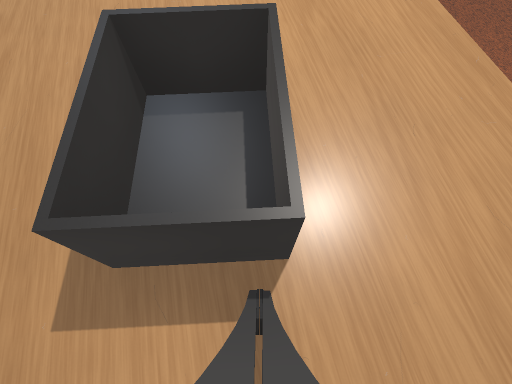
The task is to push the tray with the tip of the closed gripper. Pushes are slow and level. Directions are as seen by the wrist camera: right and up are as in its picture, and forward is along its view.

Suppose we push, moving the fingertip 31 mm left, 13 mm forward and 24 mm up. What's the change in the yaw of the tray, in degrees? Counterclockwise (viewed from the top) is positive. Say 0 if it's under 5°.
-10
